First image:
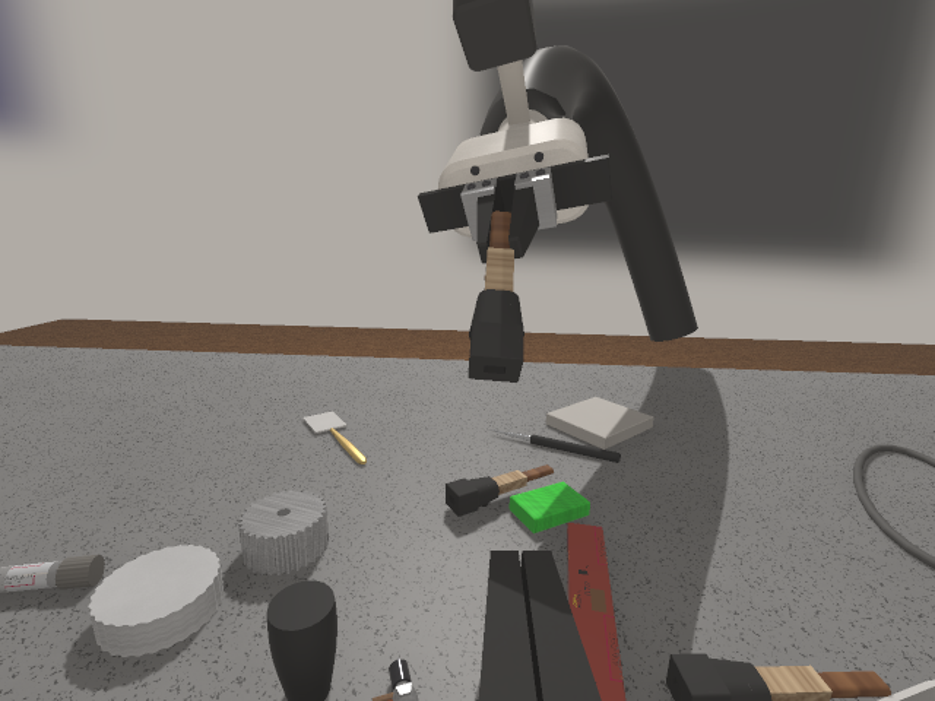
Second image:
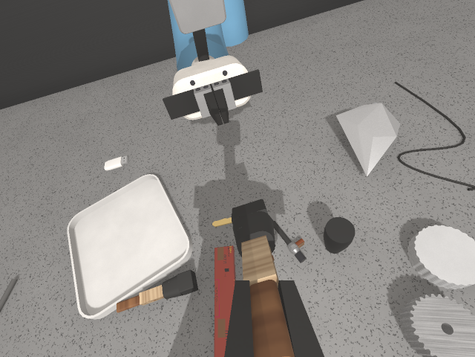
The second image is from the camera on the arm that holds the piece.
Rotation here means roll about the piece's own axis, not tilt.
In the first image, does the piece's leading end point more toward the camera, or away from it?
toward

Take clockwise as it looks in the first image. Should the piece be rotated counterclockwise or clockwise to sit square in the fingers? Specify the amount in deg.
counterclockwise, 19°
